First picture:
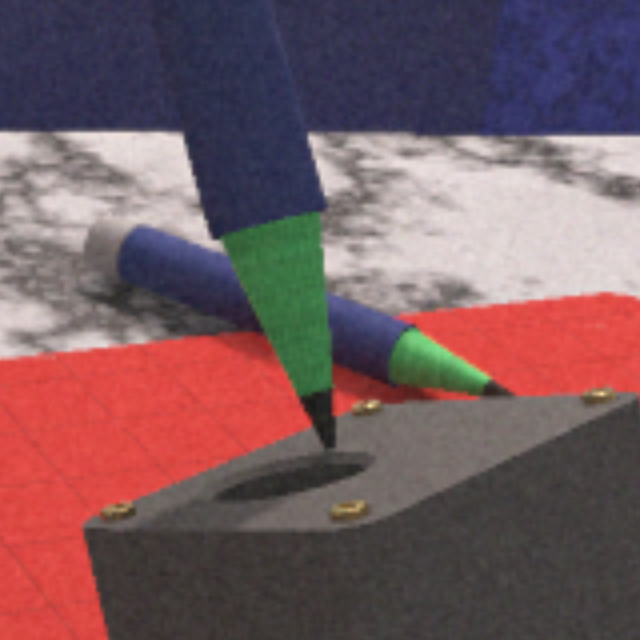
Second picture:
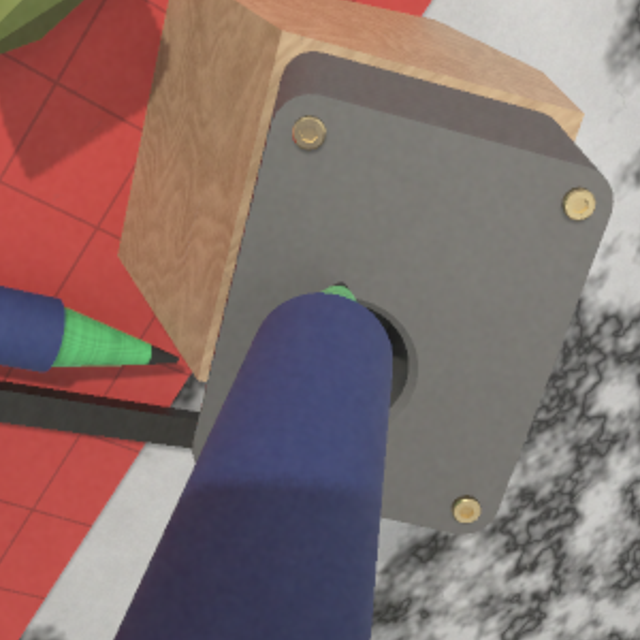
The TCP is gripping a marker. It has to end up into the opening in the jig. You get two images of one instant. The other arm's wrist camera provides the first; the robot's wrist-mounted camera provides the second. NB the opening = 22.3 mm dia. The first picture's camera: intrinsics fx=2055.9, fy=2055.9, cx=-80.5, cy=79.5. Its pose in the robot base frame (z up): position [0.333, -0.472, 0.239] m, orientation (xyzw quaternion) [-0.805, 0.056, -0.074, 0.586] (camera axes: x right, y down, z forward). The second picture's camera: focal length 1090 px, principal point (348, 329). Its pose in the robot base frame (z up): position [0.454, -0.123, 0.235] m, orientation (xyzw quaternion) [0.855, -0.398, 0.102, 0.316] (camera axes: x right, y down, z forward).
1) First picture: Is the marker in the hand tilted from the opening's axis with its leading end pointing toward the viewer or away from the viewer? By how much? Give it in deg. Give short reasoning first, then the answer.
If it were straight, the marker would be seen about 79° from end-on
It's seen about 86° from end-on
Its back end leans 86 - 79 = 7° away from the viewer, so its leading end points toward the viewer
Answer: toward, 7°
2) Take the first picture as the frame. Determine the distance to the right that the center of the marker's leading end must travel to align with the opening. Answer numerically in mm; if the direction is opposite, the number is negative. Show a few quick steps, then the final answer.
Leading end at (330, 448), opening at (286, 476)
Gap along the axis ≈ 0.3 mm
Pushed straight in, it lands at (331, 449)
Its miss has a component of 49.4 px to the right
Scale that way ≈ 7.18 px/mm
Offset = 49.4 / 7.18 = 6.9 mm
Answer: -6.9
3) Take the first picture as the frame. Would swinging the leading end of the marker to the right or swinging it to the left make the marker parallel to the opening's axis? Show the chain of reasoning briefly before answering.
Leading end at (330, 448)
50 mm back along its center line: (238, 113)
If it were straight, that would be at (250, 108)
The difference has a component of 11.9 px to the left
At about 6.94 px/mm, that's 11.9 / 6.94 = 1.7 mm
Its back end leans asin(1.7 / 50) = 2° that way, so its leading end points to the right
Answer: left
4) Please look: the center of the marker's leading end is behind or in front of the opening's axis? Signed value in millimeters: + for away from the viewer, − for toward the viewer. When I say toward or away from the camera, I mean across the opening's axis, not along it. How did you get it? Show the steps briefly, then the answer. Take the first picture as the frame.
The first picture: leading end at (330, 448), opening at (286, 476)
The second picture: leading end at (341, 287), opening at (339, 370)
Let g be the gap along the axis, d the offset away from the first picture's camera, and s the offset to the right in the first picture
s ≈ 6.9 mm
In the first picture it looks 2.6 mm out along the axis: 0.98 g + 0.19 d = 2.6
In the second picture it looks -12.7 mm out along the axis: 0.43 g - 0.81 d - 0.4 s = -12.7
Solving: g = 0.2 mm, d = 12.4 mm
Answer: +12.4
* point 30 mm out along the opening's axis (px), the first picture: (236, 264)
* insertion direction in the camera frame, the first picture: [0.23, 0.97, -0.03]
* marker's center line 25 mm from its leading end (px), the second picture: (327, 340)
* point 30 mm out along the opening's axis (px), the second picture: (342, 467)
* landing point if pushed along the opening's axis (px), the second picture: (341, 286)
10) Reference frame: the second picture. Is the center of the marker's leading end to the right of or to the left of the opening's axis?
right
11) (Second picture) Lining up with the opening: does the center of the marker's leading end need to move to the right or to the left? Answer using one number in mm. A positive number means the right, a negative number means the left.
-0.7
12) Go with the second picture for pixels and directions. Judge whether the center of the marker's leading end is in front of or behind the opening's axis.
in front
